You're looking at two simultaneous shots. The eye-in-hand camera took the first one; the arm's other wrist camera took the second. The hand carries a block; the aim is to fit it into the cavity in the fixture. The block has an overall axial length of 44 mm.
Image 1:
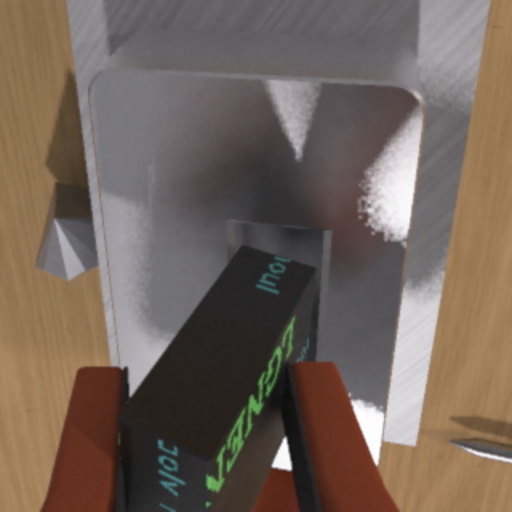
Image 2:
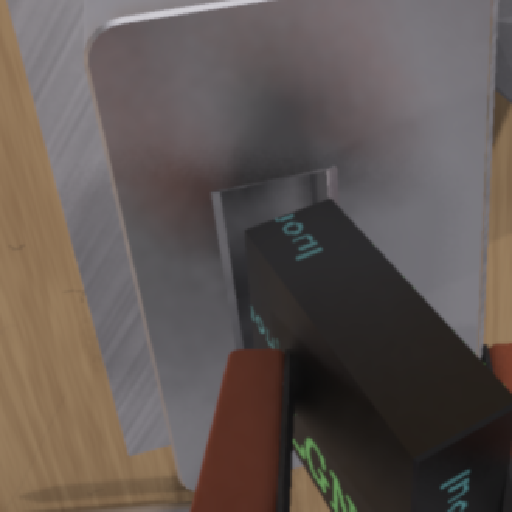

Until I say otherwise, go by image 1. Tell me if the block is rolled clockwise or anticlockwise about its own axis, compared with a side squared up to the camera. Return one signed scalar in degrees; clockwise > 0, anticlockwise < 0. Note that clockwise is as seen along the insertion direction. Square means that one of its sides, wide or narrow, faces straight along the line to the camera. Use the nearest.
-18
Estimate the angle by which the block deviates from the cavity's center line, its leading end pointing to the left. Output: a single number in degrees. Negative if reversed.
-15
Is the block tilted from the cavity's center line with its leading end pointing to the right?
Yes
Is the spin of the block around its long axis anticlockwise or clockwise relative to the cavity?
Clockwise
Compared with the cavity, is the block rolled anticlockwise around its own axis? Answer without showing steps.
No
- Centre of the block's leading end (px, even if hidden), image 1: [274, 323]
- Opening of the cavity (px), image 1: [276, 304]
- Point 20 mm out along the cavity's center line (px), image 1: [264, 381]
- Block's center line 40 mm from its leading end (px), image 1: [176, 494]
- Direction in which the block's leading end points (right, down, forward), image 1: [0.47, -0.41, 0.78]
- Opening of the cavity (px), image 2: [285, 274]
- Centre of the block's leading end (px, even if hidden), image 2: [291, 296]
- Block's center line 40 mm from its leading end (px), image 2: [441, 499]
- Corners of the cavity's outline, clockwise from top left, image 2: [221, 197], [328, 175], [340, 340], [246, 363]
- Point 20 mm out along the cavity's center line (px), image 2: [314, 367]
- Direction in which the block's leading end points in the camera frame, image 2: [-0.51, -0.41, 0.76]
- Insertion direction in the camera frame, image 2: [-0.27, -0.45, 0.85]
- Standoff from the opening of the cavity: 5.3 mm
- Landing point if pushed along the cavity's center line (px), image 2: [284, 273]
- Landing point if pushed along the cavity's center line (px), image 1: [276, 305]
